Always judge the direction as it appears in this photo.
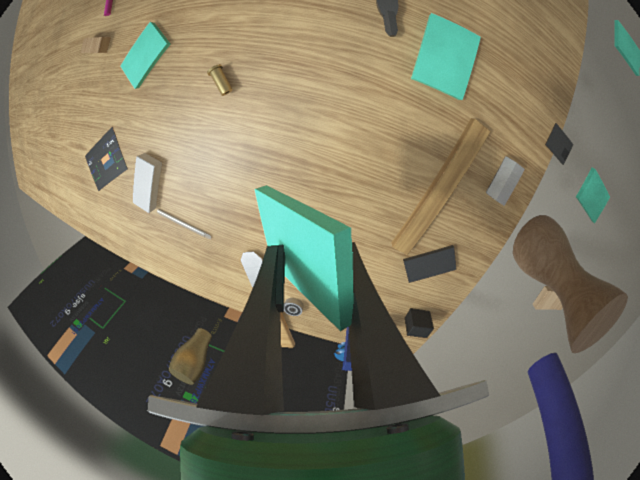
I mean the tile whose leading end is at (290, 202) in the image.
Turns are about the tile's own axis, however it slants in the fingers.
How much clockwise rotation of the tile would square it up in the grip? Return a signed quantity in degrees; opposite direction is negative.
+32
